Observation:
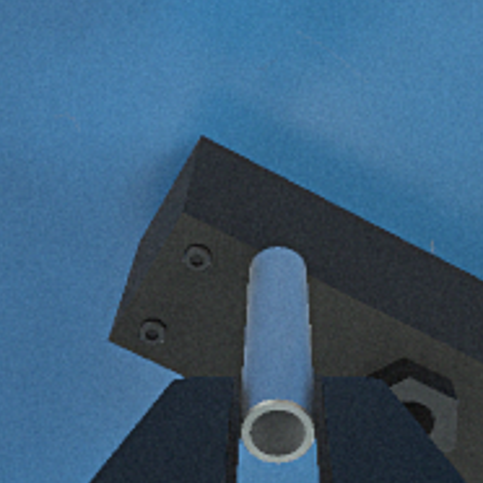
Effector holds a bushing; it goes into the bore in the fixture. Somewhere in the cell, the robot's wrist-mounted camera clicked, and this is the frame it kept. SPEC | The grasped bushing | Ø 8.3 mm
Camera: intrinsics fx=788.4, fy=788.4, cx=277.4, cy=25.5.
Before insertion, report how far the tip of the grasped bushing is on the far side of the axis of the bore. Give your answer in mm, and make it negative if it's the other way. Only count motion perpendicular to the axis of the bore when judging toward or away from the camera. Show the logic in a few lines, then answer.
Tip at [277, 272], bore at [407, 425]
Gap along the axis ≈ 3.6 mm
Pushed straight in, it lands at [277, 259]
Its miss has a component of 179.7 px nearer to the camera
Scale that way ≈ 5.58 px/mm
Offset = 179.7 / 5.58 = 32.2 mm
So: -32.2
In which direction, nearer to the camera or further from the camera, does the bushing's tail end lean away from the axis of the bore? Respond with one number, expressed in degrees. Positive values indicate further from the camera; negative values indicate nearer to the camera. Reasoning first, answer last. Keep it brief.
Tip at [277, 272]
30 mm back along its center line: [277, 428]
If it were straight, that would be at [277, 428]
The difference has a component of 0.0 px nearer to the camera
At about 7.74 px/mm, that's 0.0 / 7.74 = 0.0 mm
Its tail end leans asin(0.0 / 30) = 0° that way
So: 0
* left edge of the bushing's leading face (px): [249, 275]
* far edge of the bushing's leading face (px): [281, 297]
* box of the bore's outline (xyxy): [380, 403, 434, 447]
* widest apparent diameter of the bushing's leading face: 57 px
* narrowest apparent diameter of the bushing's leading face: 50 px
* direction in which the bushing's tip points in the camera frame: [0.00, -0.26, 0.97]
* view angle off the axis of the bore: 43°
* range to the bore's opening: 14.2 cm
